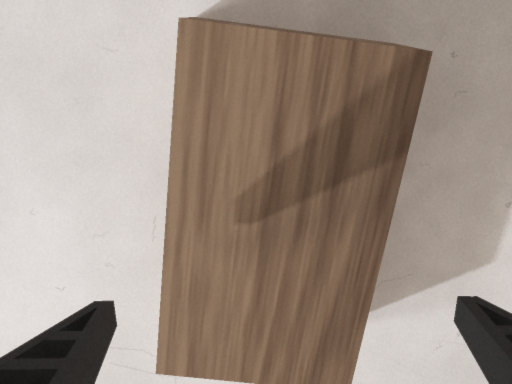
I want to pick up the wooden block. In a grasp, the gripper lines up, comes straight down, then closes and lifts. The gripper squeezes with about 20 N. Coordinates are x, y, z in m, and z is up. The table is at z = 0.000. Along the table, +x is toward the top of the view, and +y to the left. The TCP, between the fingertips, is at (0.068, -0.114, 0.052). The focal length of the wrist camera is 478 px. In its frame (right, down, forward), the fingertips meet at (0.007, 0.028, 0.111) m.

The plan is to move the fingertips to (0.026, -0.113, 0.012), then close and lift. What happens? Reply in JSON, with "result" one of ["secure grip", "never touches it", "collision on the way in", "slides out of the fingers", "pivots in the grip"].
{"result": "slides out of the fingers"}

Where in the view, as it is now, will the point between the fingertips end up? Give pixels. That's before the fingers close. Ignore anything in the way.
(273, 349)

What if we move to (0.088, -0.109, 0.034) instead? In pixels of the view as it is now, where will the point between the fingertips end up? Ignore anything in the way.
(263, 203)

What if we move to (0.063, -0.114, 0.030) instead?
(280, 280)

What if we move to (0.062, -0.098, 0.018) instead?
(226, 261)
